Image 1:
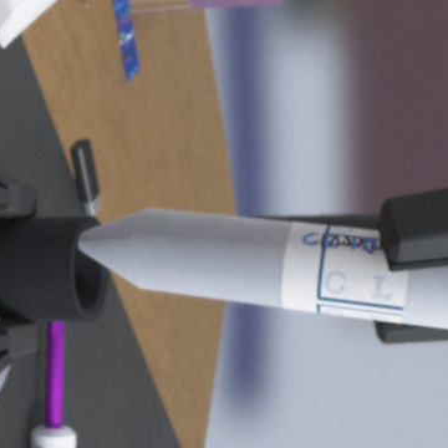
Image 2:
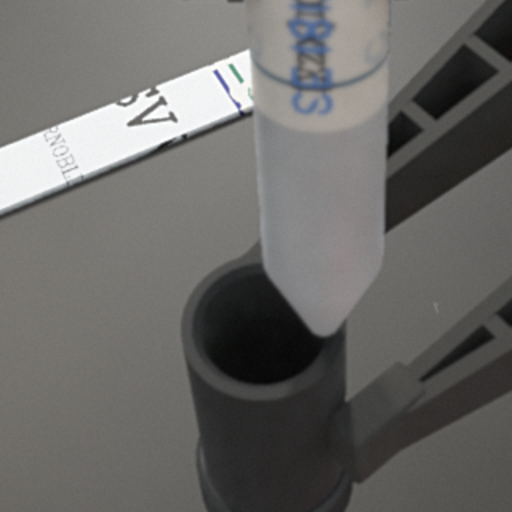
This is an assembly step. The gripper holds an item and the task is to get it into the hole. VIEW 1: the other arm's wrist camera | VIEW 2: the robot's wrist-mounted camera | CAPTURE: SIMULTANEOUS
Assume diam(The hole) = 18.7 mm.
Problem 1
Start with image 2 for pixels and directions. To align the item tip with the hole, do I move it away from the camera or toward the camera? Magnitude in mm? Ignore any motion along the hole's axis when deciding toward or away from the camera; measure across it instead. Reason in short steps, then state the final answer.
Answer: Image 2: tip at (323, 324), hole at (263, 323)
Image 1: tip at (82, 241), hole at (91, 268)
Let g be the gap along the axis, d the offset away from image 2's camera, and s the offset to the right in image 2
s ≈ 8.8 mm
In image 2 it looks -1.0 mm out along the axis: 0.51 g + 0.86 d - 0.04 s = -1.0
In image 1 it looks -1.9 mm out along the axis: 0.93 g - 0.21 d - 0.29 s = -1.9
Solving: g = 0.5 mm, d = -1.0 mm
Final answer: 1.0 mm away
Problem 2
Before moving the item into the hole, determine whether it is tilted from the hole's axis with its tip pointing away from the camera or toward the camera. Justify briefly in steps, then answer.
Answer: If it were straight, the item would be seen about 31° from end-on
It's seen about 39° from end-on
Its tail end leans 39 - 31 = 8° away from the camera, so its tip points toward the camera
Final answer: toward
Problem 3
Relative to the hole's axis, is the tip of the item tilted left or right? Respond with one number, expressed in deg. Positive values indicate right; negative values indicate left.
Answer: 0
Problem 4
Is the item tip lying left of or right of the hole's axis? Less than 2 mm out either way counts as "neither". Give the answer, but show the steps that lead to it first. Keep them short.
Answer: Tip at (323, 324), hole at (263, 323)
Gap along the axis ≈ 0.5 mm
Pushed straight in, it lands at (323, 326)
Its miss has a component of 60.2 px right
Scale that way ≈ 6.85 px/mm
Offset = 60.2 / 6.85 = 8.8 mm
Final answer: right
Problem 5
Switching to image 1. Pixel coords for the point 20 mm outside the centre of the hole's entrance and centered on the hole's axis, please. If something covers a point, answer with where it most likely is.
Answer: (178, 269)
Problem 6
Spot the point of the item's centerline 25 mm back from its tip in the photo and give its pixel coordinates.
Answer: (193, 253)
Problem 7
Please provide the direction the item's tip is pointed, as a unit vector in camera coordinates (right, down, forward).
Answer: [-0.94, -0.12, 0.32]
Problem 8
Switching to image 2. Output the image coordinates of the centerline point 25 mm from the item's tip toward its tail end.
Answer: (321, 201)
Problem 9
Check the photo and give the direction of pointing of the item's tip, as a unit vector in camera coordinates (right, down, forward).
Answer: [0.02, 0.79, 0.61]
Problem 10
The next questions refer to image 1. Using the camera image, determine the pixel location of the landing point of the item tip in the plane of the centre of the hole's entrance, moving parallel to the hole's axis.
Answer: (80, 241)
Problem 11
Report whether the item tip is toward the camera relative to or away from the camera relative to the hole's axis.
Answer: toward
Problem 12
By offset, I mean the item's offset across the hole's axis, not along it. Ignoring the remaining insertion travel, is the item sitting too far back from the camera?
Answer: No.
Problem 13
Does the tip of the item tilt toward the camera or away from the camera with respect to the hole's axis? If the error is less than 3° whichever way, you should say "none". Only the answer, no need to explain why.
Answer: away
